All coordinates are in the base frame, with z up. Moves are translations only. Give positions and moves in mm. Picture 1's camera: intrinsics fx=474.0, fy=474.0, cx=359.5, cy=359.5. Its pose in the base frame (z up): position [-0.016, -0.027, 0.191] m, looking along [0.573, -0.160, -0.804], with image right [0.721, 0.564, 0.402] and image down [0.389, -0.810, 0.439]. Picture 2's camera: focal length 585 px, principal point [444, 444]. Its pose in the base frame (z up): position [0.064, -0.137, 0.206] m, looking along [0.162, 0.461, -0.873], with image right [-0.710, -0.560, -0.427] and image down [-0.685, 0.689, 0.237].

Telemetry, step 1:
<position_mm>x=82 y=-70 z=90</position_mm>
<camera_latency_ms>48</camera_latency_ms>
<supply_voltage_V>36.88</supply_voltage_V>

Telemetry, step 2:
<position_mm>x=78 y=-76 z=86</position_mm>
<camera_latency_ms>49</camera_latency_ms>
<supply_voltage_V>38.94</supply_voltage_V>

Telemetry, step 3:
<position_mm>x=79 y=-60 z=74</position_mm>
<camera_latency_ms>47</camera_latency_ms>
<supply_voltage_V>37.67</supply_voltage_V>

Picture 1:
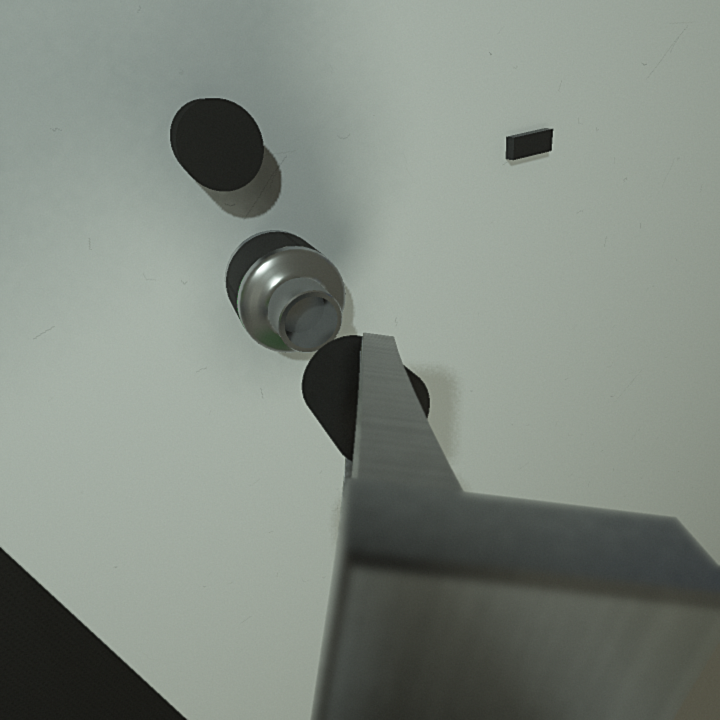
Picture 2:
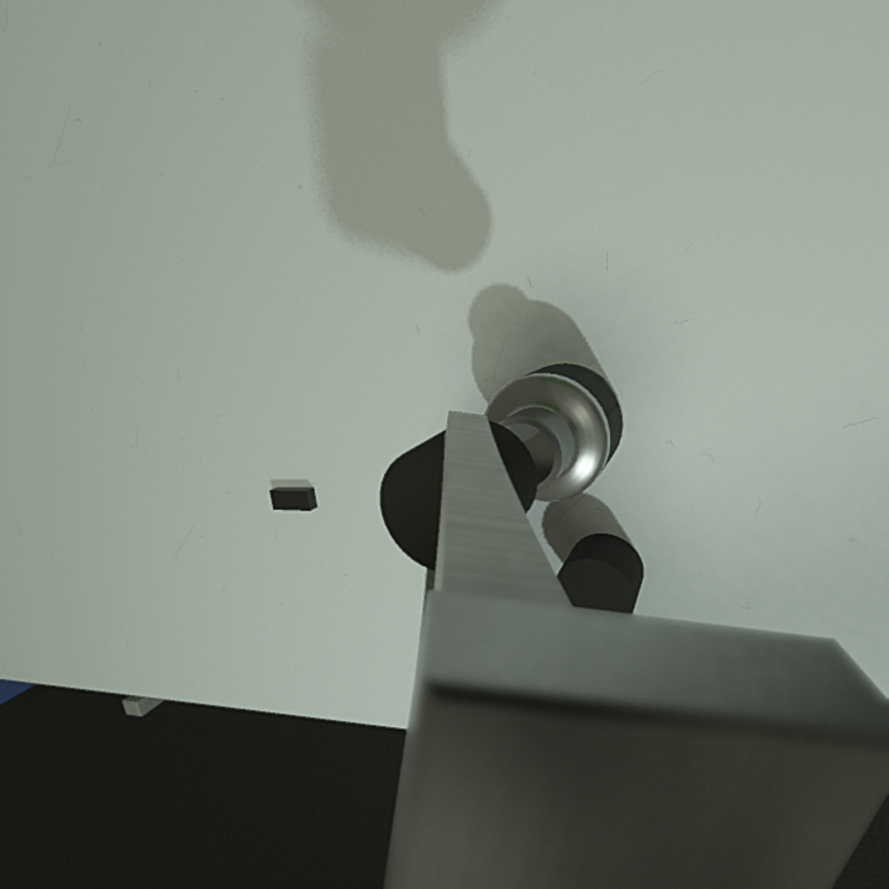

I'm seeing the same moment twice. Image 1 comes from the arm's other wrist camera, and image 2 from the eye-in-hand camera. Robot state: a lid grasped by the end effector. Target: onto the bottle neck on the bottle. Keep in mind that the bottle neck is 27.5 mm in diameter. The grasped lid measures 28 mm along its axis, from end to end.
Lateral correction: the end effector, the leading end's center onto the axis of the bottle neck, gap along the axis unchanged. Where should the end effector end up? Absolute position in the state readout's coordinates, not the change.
x=77 y=-56 z=74

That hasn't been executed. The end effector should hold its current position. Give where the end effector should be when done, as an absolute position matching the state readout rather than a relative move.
x=79 y=-60 z=74
